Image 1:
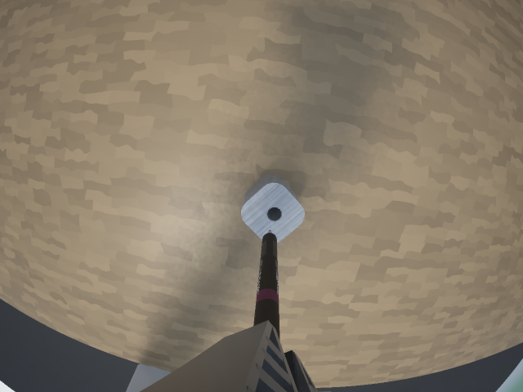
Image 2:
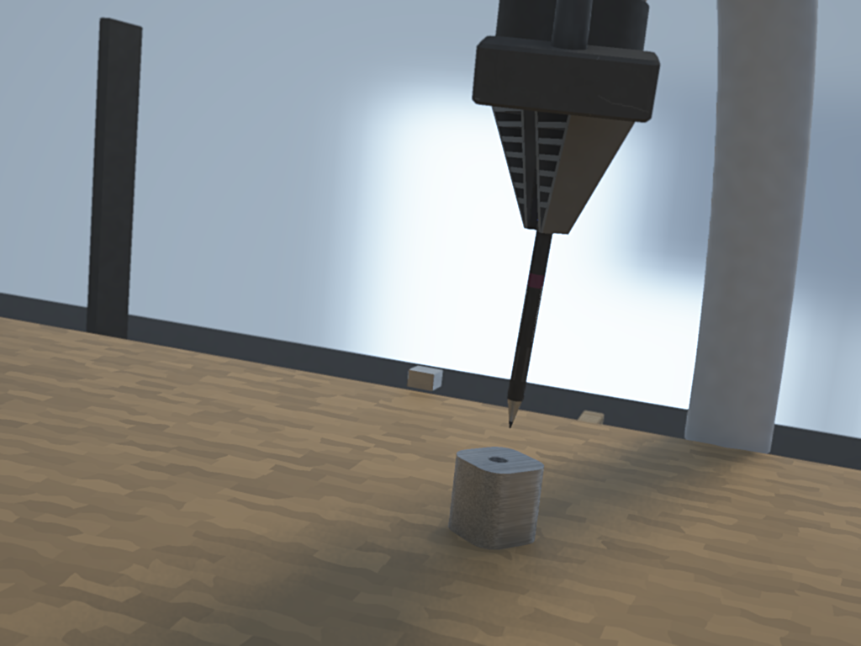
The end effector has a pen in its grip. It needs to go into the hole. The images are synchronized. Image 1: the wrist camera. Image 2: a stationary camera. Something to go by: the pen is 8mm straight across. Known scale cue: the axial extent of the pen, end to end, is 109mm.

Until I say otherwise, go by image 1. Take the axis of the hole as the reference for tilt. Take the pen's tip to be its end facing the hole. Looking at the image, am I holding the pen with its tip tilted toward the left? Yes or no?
No
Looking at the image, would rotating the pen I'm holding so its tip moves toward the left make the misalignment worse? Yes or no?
No
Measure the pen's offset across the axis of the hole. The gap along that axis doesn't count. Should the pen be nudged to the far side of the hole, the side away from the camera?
No
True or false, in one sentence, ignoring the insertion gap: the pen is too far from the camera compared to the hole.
True, it is too far from the camera.
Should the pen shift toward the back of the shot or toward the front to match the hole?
Toward the front
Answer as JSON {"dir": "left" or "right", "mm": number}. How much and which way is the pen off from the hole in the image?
{"dir": "left", "mm": 4.4}
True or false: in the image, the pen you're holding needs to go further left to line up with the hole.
False
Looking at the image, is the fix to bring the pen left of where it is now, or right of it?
The fix is to bring it right.
